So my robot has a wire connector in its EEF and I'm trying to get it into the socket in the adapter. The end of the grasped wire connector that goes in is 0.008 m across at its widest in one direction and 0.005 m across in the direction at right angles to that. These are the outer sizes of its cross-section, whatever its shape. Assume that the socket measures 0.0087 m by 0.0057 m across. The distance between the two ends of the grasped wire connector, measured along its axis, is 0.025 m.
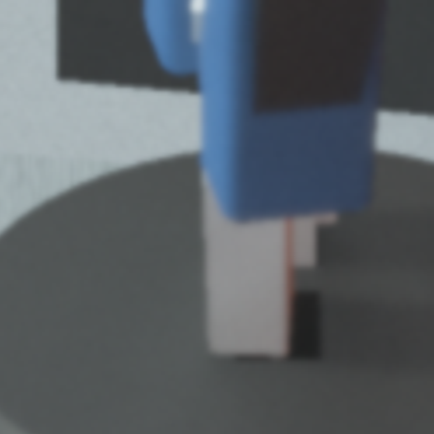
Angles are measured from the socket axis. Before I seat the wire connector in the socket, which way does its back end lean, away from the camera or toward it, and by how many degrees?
Toward the camera, by 4 degrees.
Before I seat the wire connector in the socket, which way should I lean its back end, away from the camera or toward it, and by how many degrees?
Away from the camera, by 4 degrees.
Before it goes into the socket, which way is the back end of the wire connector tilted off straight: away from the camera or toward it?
The back end is tilted 4° toward the camera.
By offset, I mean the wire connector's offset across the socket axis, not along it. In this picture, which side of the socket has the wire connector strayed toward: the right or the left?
It has strayed toward the left.
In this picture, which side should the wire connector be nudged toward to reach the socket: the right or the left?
It should be nudged toward the right.
